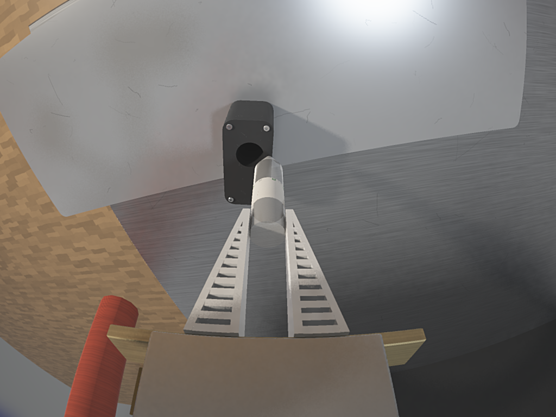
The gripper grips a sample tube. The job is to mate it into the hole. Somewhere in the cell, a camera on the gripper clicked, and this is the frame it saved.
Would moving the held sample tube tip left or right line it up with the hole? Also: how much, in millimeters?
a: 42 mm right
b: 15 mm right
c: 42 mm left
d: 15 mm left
d
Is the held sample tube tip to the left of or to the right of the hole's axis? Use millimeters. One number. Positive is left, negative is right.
-15
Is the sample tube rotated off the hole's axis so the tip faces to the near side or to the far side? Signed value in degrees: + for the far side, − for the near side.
0
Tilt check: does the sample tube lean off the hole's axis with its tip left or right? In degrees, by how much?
0°
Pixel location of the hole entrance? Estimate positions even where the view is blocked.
[249, 154]
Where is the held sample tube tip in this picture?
[268, 158]
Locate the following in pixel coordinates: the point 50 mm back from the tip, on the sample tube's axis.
[268, 197]
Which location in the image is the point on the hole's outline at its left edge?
[235, 154]
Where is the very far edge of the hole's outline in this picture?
[249, 166]
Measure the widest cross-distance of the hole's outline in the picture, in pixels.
28 px
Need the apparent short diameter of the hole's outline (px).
24 px
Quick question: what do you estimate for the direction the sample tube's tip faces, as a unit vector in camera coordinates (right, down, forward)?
[-0.02, -0.62, 0.78]
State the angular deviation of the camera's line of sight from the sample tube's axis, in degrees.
29°
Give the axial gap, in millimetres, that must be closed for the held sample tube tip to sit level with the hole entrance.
5 mm
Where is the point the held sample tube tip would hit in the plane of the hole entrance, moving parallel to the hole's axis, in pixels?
[269, 156]
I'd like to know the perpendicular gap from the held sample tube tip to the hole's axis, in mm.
15 mm
